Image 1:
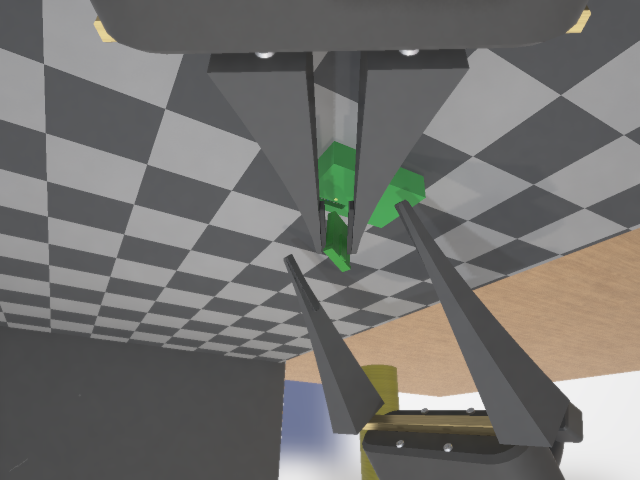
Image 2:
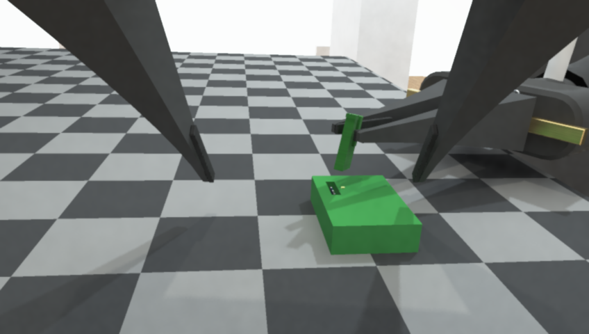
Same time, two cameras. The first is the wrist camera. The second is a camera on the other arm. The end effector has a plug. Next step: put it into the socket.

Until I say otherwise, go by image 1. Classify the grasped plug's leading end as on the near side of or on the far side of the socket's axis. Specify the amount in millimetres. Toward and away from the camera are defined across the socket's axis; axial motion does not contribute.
0.4 mm to the near side
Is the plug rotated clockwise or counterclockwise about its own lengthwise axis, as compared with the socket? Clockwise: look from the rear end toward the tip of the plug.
clockwise
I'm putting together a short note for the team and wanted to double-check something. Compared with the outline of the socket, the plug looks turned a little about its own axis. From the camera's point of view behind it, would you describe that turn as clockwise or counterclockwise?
Clockwise
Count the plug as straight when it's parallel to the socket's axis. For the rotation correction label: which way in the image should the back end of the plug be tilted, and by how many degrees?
Right, 2°
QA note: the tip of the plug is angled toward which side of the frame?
Right
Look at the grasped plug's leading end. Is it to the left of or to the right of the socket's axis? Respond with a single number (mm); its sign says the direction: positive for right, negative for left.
4.8
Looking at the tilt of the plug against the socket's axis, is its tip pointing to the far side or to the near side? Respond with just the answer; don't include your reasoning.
far side
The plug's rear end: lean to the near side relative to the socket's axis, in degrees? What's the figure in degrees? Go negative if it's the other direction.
15
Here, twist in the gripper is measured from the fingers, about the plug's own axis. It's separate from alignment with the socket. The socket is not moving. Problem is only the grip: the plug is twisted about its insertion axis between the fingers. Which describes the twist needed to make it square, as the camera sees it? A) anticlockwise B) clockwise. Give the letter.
B
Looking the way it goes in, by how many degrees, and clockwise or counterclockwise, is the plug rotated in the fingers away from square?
It's rotated 31° counterclockwise away from square.
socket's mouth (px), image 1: [331, 203]
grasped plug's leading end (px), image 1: [339, 221]
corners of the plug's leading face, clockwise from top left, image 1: [327, 213], [335, 210], [350, 229], [343, 232]
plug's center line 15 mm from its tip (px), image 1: [338, 241]
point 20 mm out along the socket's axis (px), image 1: [330, 234]
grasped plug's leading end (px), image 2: [341, 168]
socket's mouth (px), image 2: [333, 188]
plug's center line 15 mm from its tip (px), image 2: [349, 139]
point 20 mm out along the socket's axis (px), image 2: [335, 151]
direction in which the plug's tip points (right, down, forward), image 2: [-0.22, 0.96, 0.16]
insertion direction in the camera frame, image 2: [-0.04, 0.94, 0.35]
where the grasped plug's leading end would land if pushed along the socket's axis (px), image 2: [340, 190]
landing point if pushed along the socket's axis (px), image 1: [339, 203]
